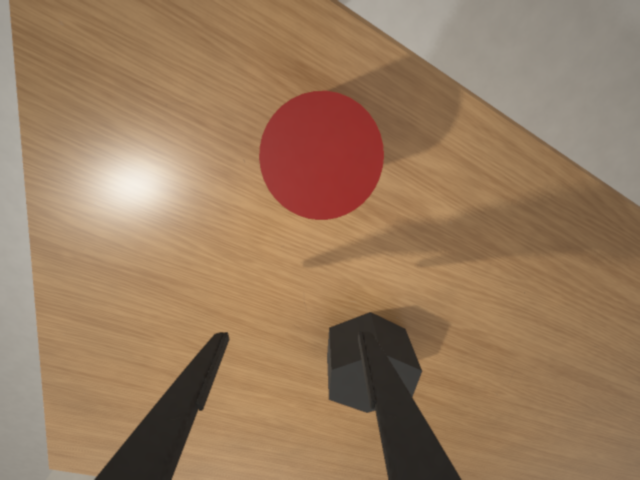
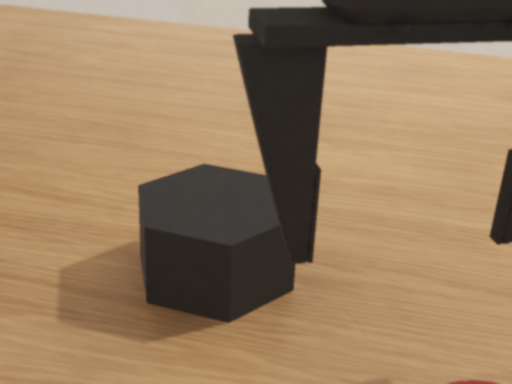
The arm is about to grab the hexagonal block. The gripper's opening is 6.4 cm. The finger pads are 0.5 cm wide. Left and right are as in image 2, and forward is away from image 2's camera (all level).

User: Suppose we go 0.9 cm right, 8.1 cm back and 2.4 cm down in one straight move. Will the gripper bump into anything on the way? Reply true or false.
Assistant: false
